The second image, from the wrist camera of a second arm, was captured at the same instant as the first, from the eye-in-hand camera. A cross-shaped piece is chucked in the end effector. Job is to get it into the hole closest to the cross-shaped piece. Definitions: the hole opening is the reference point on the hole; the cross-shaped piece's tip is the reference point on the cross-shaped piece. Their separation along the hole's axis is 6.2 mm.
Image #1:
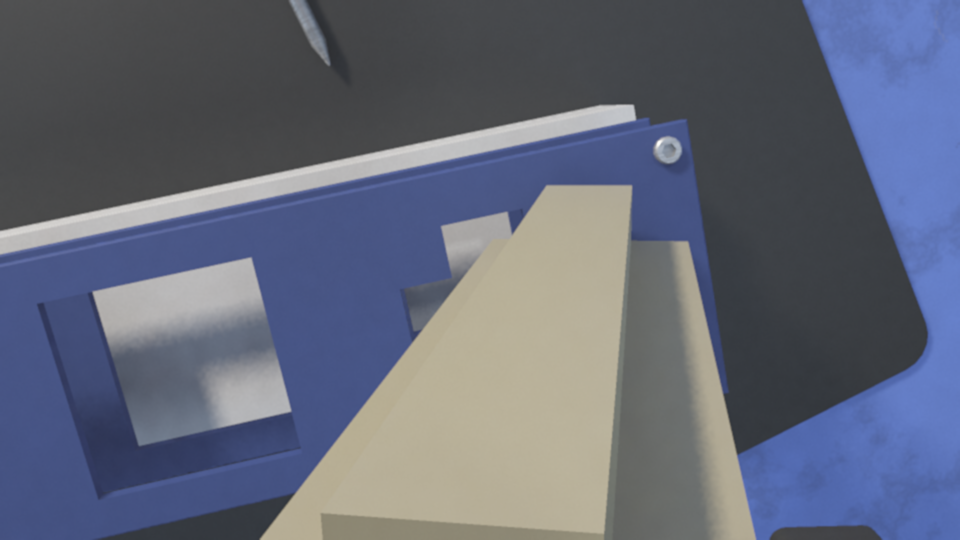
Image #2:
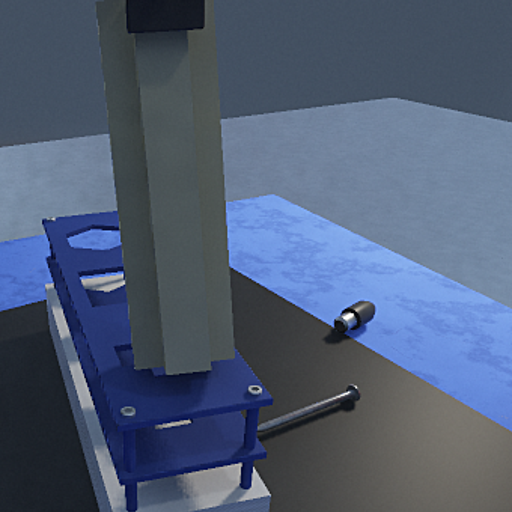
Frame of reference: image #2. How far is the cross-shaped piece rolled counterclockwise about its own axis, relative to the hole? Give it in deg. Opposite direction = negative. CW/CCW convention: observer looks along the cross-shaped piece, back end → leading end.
-10
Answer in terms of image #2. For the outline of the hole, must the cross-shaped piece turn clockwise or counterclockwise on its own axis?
counterclockwise
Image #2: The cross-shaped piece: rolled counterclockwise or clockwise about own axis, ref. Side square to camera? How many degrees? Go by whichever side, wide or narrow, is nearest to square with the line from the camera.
counterclockwise, 6°
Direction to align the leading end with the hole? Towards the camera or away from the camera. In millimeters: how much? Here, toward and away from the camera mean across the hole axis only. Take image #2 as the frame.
away, 17 mm
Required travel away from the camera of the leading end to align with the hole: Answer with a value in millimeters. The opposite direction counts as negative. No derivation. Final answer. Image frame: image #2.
17
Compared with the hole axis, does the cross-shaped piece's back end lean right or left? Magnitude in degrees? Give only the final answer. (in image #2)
left, 5°
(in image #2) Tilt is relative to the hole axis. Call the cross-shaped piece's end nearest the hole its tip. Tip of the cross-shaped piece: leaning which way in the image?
Right
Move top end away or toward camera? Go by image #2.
toward
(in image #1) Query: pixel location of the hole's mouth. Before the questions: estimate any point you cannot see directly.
(500, 308)
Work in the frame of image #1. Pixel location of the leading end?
(588, 280)
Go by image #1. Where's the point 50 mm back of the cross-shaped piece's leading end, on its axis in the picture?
(569, 363)
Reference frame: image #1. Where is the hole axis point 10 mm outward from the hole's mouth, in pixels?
(506, 319)
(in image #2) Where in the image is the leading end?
(182, 358)
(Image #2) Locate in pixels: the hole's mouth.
(162, 349)
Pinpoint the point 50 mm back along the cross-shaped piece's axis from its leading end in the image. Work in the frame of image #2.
(172, 235)
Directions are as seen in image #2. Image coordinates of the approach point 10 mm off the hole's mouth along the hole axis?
(162, 329)
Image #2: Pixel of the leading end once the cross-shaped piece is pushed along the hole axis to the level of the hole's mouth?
(182, 370)
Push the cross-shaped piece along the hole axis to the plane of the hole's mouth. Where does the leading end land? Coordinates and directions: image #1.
(582, 274)
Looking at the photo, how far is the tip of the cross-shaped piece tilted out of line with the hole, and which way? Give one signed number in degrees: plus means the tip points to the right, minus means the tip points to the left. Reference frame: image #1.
16°
